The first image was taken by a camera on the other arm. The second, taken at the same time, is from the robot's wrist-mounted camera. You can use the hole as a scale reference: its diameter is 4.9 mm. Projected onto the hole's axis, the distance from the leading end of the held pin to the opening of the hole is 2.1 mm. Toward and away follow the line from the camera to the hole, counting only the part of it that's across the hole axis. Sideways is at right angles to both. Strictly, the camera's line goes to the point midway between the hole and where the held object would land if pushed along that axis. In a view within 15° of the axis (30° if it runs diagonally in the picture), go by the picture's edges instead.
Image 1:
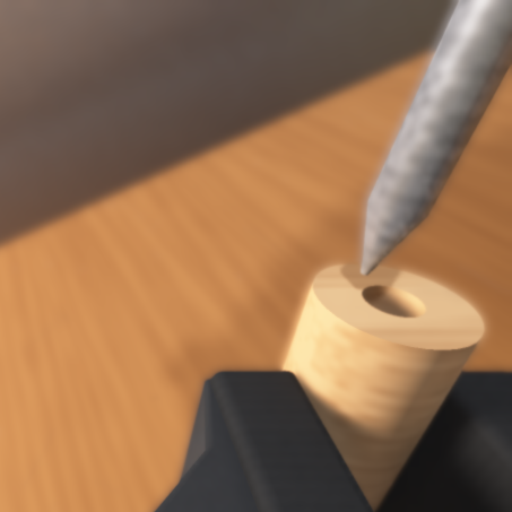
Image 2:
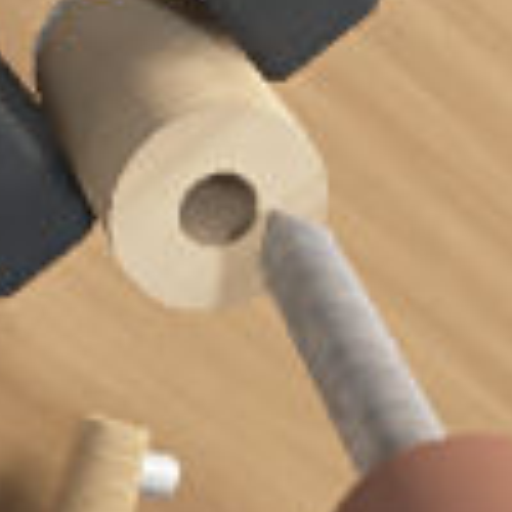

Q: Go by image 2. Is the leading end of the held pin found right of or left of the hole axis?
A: Right

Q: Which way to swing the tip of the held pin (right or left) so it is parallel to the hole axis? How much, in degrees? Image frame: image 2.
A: 3° left

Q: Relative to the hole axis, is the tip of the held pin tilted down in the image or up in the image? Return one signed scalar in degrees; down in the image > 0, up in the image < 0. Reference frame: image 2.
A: 0
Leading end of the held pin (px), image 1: (364, 273)
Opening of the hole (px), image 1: (392, 300)
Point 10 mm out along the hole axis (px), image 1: (440, 197)
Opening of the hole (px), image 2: (218, 210)
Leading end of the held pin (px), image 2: (274, 213)
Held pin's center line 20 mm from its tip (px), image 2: (351, 360)
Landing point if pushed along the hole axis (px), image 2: (265, 200)
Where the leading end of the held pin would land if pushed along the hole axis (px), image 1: (356, 292)
